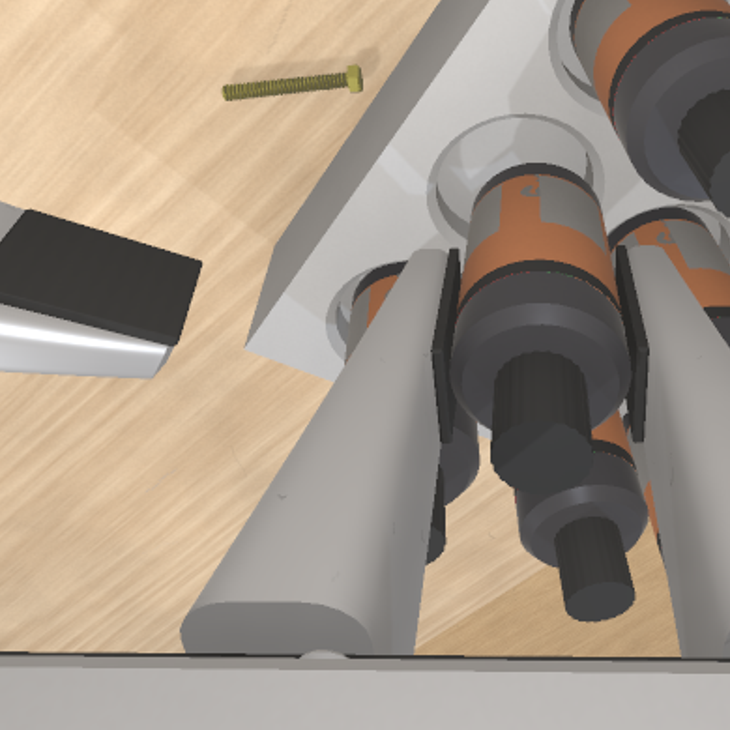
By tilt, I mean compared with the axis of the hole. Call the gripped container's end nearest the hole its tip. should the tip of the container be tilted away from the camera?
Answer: no

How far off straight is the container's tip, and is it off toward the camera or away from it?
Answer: 6°, away from the camera

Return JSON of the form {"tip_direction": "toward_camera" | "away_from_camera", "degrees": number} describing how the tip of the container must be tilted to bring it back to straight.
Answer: {"tip_direction": "toward_camera", "degrees": 6}

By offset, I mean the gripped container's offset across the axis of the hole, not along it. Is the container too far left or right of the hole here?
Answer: right

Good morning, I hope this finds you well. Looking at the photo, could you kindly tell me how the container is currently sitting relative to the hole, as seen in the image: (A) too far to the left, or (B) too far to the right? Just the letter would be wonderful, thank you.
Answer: B

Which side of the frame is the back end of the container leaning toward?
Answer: Left

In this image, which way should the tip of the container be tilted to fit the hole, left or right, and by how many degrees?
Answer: Left, 7 degrees

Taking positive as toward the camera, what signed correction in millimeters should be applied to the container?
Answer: +4.4 mm

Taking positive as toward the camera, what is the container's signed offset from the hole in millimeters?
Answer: -4.4 mm

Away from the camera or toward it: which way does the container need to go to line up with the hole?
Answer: toward
